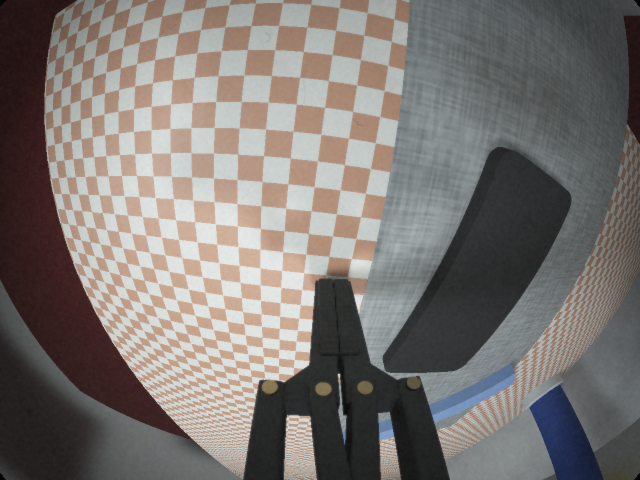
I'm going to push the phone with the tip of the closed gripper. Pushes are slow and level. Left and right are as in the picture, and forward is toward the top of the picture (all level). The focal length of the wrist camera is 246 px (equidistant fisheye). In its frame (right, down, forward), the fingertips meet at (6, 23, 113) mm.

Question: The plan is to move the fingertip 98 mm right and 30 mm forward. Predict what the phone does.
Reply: It slides, and turns clockwise by about 30° (seen from above).
